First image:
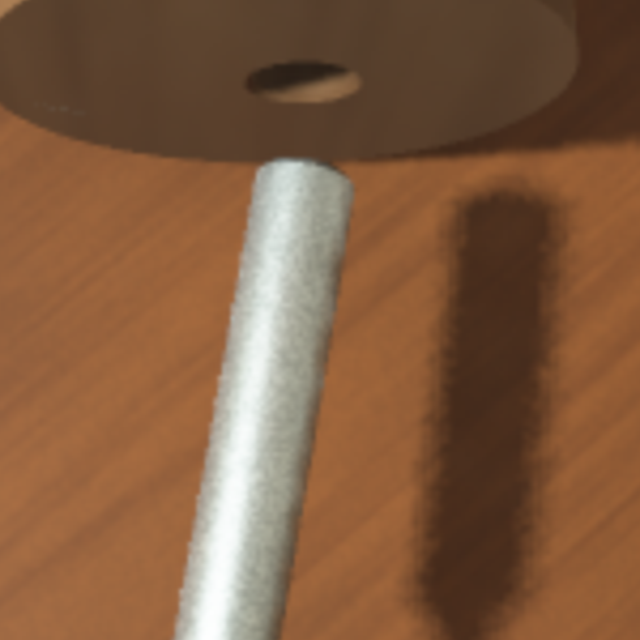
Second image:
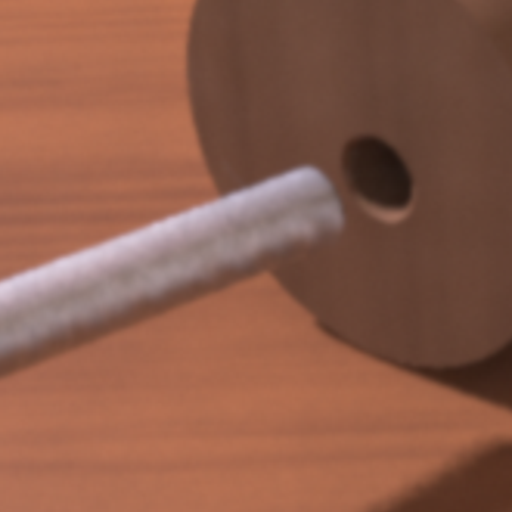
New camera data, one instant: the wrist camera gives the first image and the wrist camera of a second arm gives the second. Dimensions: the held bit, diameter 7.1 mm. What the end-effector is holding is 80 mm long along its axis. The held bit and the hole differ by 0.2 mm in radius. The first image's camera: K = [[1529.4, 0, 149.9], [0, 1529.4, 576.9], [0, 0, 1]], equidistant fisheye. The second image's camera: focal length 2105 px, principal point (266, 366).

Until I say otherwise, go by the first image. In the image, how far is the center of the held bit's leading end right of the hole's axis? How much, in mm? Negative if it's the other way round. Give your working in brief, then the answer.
Leading end at (307, 173), hole at (302, 83)
Gap along the axis ≈ 7.2 mm
Pushed straight in, it lands at (304, 79)
Its miss has a component of 2.3 px right
Scale that way ≈ 13.73 px/mm
Offset = 2.3 / 13.73 = 0.2 mm
Final answer: 0.2

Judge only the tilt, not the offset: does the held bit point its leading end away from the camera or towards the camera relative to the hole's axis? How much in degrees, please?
Away, 4°

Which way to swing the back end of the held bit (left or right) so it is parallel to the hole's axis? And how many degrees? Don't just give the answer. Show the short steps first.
Leading end at (307, 173)
30 mm back along its center line: (236, 585)
If it were straight, that would be at (312, 593)
The difference has a component of 75.2 px left
At about 14.63 px/mm, that's 75.2 / 14.63 = 5.1 mm
Its back end leans asin(5.1 / 30) = 10° that way, so its leading end points right
Final answer: Right, 10°
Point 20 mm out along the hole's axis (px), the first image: (308, 349)
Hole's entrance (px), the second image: (377, 178)
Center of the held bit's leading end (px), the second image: (323, 204)
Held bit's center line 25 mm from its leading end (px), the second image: (80, 299)
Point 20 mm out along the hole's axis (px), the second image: (222, 275)
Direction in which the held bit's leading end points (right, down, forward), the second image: [0.80, -0.34, 0.49]
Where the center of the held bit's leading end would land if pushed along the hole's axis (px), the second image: (377, 171)
